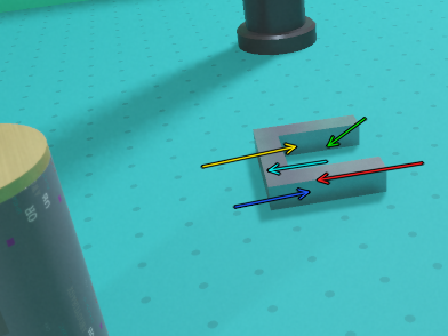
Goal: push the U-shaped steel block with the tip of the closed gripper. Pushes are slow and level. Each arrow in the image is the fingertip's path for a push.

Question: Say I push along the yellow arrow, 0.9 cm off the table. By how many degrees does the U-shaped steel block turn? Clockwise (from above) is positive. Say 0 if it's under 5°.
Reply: 21
